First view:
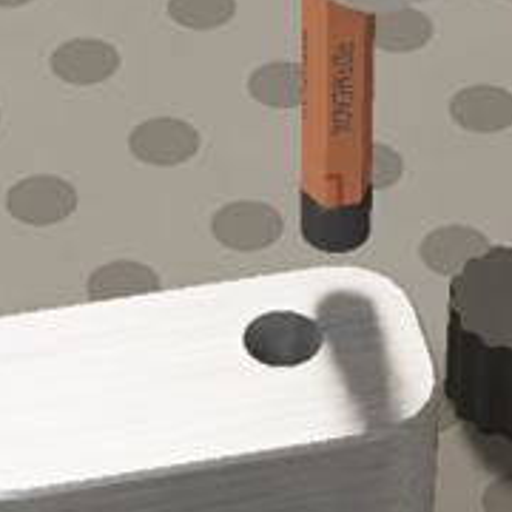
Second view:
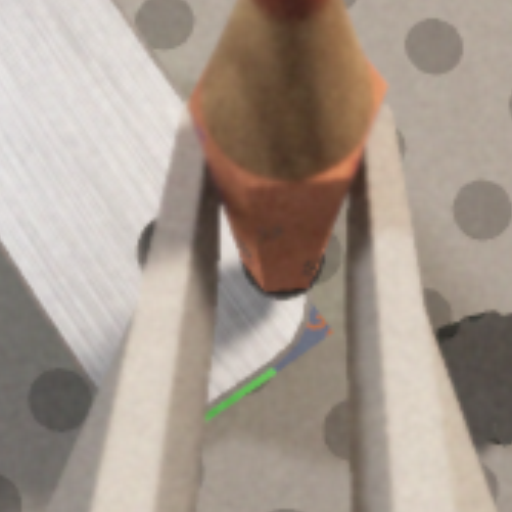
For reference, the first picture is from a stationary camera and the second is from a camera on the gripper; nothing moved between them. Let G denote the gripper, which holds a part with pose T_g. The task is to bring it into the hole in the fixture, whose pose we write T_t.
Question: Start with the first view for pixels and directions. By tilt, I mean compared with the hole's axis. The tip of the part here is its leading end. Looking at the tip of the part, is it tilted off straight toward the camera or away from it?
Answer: Away
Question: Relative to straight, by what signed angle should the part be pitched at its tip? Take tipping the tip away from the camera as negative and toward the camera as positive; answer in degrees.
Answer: +2°
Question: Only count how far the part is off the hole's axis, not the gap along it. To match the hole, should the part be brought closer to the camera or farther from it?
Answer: Closer
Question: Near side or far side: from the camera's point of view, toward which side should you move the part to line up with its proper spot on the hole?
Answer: Near side
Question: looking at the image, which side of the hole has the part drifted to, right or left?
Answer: right
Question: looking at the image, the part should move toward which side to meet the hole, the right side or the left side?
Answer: the left side
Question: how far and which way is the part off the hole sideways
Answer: 7.7 mm right
